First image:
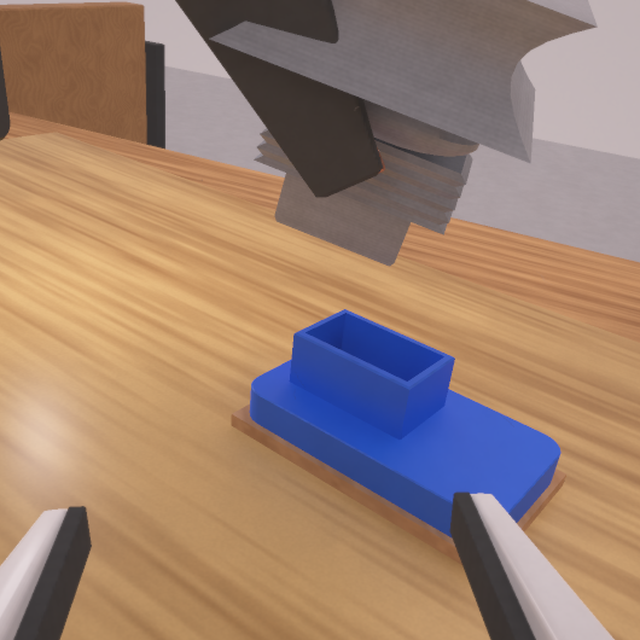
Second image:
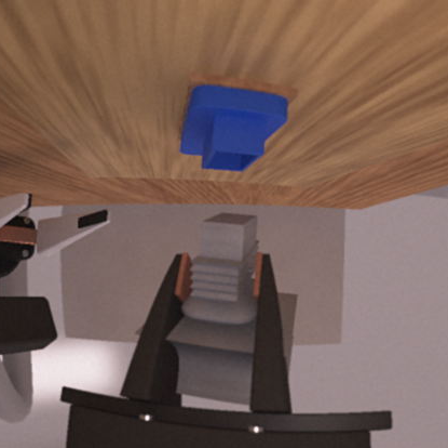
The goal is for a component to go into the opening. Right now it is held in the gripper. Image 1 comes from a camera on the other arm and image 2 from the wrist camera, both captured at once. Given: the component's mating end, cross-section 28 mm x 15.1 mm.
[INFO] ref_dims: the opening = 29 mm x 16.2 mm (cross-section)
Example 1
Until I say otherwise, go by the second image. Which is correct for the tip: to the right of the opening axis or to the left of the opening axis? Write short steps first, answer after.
Tip at [231, 218], opening at [229, 162]
Gap along the axis ≈ 24.1 mm
Pushed straight in, it lands at [234, 154]
Its miss has a component of 4.6 px to the right
Scale that way ≈ 2.53 px/mm
Offset = 4.6 / 2.53 = 1.8 mm
Final answer: Right
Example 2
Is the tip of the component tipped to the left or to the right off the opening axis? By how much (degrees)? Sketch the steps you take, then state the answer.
Tip at [231, 218]
50 mm back along its center line: [227, 340]
If it were straight, that would be at [231, 351]
The difference has a component of 3.8 px to the left
At about 2.5 px/mm, that's 3.8 / 2.5 = 1.5 mm
Its rear end leans asin(1.5 / 50) = 2° that way, so its tip points to the right
Final answer: 2 degrees right
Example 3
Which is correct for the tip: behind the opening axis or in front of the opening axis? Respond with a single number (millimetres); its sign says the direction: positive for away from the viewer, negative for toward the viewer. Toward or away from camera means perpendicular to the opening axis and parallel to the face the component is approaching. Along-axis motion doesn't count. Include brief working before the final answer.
The second image: tip at [231, 218], opening at [229, 162]
The first image: tip at [340, 231], opening at [374, 344]
Let g be the gap along the axis, d the offset away from the second image's camera, and s the offset to the right in the second image
s ≈ 1.8 mm
In the second image it looks 20.3 mm out along the axis: 0.97 g + 0.24 d = 20.3
In the first image it looks -11.5 mm across the axis (right is positive): 0.94 d + 0.34 s = -11.5
Solving: g = 24.1 mm, d = -12.9 mm
Final answer: -12.9
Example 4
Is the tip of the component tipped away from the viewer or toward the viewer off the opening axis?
Toward
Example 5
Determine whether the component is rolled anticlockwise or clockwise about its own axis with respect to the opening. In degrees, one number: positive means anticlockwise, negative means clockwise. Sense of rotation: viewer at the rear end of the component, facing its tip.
25
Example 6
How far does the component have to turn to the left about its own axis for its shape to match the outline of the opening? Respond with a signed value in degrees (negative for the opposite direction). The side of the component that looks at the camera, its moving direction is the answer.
-25
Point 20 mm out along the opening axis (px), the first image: [386, 265]
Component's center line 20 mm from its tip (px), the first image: [368, 148]
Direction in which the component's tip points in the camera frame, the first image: [-0.28, 0.76, 0.58]
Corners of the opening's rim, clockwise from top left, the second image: [216, 151], [258, 155], [240, 170], [205, 168]
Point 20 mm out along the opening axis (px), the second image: [227, 210]
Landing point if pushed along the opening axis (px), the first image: [329, 325]
